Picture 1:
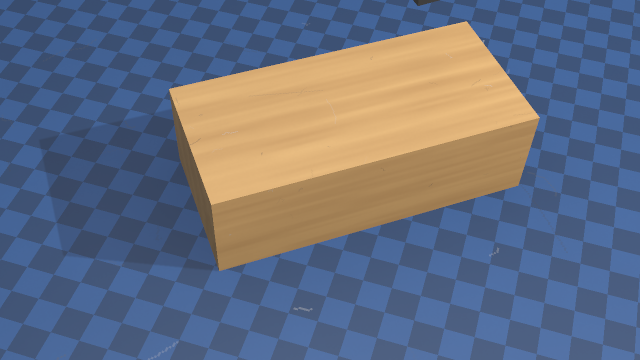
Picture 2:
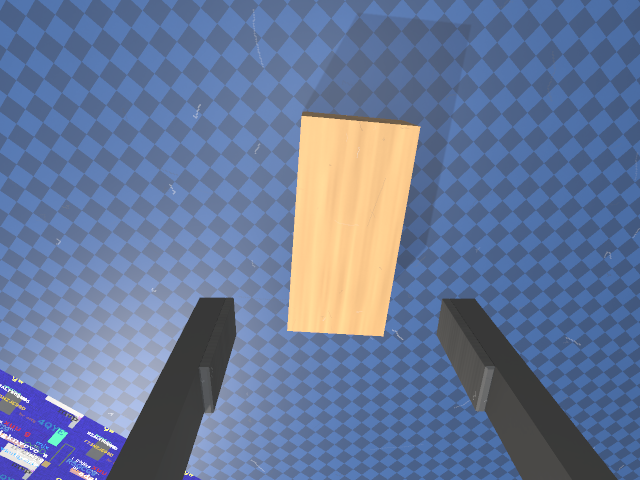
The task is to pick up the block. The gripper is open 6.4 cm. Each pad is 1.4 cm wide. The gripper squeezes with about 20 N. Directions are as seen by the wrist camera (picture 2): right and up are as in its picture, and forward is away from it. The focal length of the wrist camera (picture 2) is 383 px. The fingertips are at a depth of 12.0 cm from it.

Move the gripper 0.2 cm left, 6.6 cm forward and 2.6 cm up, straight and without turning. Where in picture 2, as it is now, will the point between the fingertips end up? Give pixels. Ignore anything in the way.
(327, 235)

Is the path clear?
Yes.

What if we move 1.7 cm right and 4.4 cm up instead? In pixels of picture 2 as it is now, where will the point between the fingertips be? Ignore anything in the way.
(391, 177)

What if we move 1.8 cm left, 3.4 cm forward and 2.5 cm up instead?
(289, 236)

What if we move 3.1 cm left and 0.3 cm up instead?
(240, 307)

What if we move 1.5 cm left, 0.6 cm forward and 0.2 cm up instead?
(290, 307)

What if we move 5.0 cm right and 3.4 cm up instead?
(496, 209)

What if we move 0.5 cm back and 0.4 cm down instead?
(338, 333)
